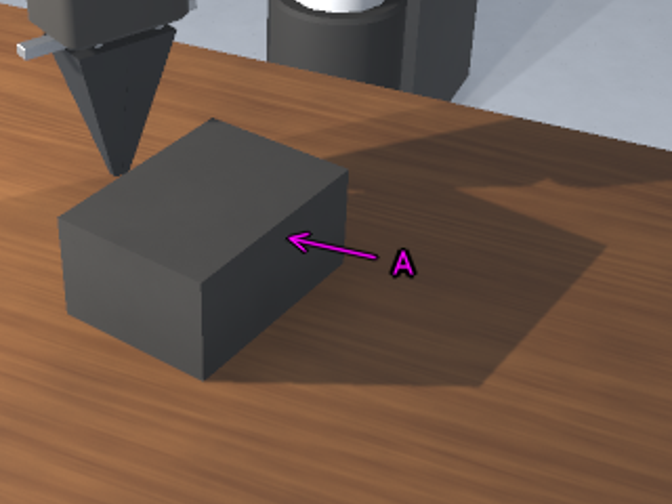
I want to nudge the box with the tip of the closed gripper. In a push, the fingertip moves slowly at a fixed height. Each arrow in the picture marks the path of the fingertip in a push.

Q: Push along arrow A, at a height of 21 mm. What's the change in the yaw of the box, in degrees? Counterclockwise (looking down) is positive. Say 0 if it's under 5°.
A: 11
